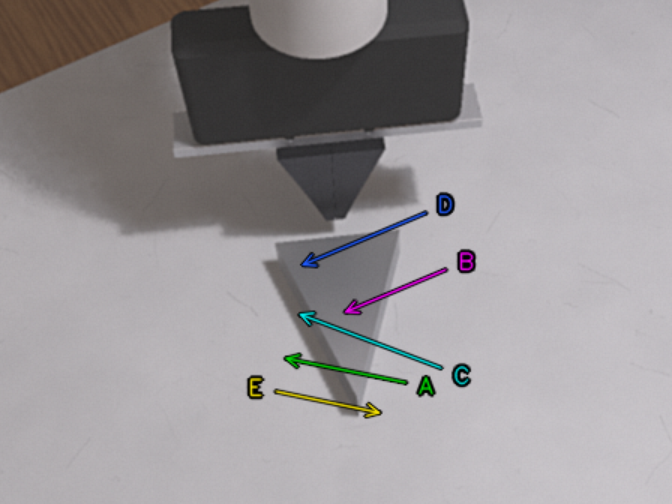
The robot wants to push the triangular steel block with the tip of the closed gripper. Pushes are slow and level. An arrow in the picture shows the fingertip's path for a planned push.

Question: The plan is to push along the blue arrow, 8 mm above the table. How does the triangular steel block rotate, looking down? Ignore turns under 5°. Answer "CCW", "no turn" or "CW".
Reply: CCW
